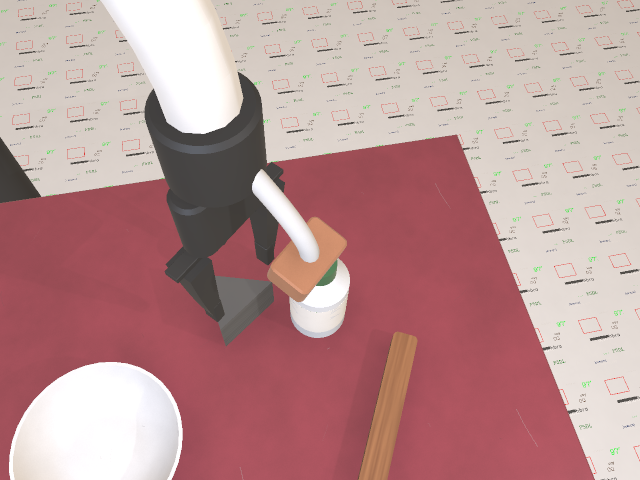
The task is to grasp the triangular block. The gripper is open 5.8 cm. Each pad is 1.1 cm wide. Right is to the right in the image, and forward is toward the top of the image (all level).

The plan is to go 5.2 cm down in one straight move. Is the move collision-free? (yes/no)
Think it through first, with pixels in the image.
Path of the gripper's tip: (241, 285) to (245, 308)
Height above the table: 5.7 cm to 0.4 cm
After 1.3 cm, a finger hits the triangular block at (225, 319).
Answer: no
